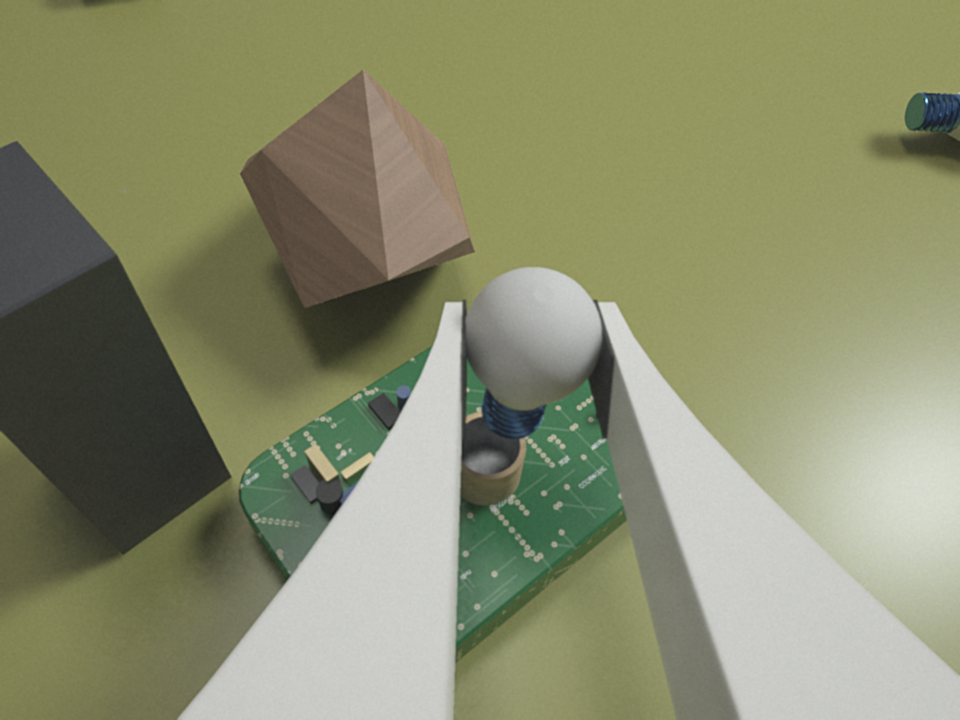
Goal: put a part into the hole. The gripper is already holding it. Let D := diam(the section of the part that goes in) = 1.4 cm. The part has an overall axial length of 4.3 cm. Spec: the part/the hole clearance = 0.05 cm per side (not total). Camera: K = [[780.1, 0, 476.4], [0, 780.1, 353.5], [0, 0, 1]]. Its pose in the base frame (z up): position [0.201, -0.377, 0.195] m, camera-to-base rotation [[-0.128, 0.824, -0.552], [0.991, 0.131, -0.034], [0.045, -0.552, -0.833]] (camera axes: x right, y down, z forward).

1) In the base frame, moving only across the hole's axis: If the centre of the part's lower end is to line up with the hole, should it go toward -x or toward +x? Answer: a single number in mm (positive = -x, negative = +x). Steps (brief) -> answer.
Move to the right ≈ -4.2 mm, along [0.02, 1.00, 0.00]
Move away from the viewer ≈ -3.3 mm, along [-1.00, 0.02, 0.00]
x: -4.2 × 0.02 + -3.3 × -1.0 = 3.2 mm
=> -3.2
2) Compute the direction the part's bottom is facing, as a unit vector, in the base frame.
[0.01, -0.05, -1.00]
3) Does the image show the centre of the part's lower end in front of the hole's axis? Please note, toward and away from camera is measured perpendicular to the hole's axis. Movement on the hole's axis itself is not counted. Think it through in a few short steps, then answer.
Bottom at [511, 413], hole at [488, 444]
Gap along the axis ≈ 10.0 mm
Pushed straight in, it lands at [507, 434]
Its miss has a component of 12.5 px away from the viewer
Scale that way ≈ 3.82 px/mm
Offset = 12.5 / 3.82 = 3.3 mm
=> no
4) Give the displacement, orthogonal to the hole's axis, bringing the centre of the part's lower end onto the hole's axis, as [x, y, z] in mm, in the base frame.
[3.2, -4.3, 0.0]
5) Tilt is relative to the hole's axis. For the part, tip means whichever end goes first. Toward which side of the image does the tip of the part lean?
Left
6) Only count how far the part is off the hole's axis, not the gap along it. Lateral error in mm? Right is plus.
4.2 mm
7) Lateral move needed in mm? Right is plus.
-4.2 mm
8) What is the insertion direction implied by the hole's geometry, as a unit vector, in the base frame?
[0.00, 0.00, -1.00]
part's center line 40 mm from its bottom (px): [540, 305]
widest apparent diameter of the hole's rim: 65 px
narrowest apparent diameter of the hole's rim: 58 px
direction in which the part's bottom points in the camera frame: [-0.10, 0.55, 0.83]
